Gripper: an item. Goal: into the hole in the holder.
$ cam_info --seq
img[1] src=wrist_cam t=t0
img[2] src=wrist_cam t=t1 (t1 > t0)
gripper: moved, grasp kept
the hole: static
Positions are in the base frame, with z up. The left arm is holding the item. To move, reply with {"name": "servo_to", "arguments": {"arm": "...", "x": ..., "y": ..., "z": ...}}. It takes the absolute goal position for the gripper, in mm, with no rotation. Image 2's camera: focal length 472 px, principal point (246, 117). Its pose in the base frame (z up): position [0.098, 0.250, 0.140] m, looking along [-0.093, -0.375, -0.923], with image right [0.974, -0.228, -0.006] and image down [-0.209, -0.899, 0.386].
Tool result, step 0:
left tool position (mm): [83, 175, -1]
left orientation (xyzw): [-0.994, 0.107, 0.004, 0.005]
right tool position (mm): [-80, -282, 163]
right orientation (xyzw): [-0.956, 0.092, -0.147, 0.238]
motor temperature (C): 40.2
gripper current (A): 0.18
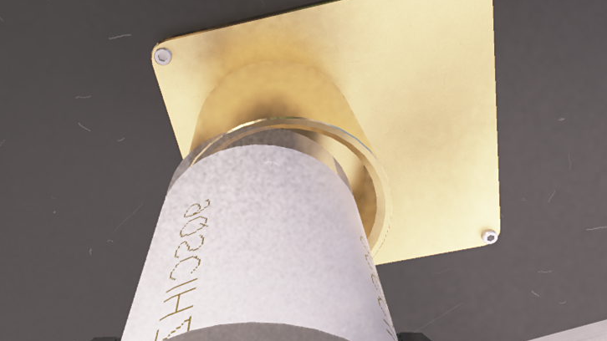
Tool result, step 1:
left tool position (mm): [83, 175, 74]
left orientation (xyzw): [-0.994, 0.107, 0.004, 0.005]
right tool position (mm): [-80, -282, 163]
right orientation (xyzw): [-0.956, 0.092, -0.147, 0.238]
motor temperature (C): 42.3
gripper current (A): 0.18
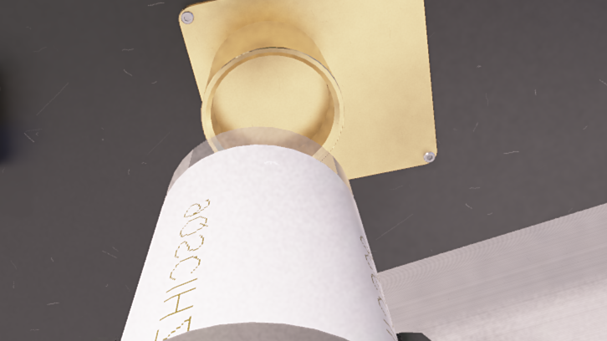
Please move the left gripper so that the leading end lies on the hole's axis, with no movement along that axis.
{"name": "servo_to", "arguments": {"arm": "left", "x": 89, "y": 167, "z": 74}}
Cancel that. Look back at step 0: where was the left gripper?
[83, 175, -1]
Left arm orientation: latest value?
[-0.994, 0.107, 0.004, 0.005]
